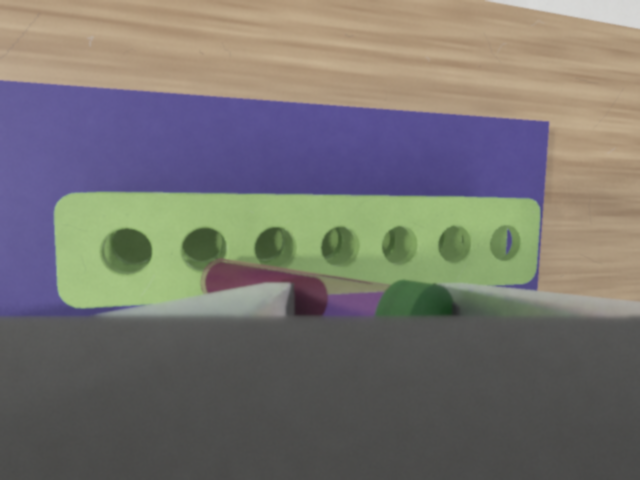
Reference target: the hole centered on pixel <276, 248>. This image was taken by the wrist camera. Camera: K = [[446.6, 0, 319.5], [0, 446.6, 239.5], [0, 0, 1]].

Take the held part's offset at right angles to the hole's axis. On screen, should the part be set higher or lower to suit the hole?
higher
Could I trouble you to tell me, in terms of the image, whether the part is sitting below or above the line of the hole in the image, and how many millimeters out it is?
Below, 9.0 mm
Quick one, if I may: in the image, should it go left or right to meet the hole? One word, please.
right
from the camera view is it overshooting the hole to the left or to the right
to the left
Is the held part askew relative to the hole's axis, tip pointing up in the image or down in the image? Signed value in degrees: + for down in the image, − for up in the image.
2
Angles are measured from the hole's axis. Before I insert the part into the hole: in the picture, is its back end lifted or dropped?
Lifted
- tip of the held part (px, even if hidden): (219, 280)
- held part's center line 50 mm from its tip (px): (322, 303)
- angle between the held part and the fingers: 44°
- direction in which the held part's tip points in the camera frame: [-0.69, -0.05, 0.73]
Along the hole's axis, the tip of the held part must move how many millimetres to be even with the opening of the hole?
Can't tell exactly when looking along the axis: about 2 to 19 mm. A side view would help.
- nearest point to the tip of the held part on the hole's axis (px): (280, 251)
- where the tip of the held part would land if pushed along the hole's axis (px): (217, 276)
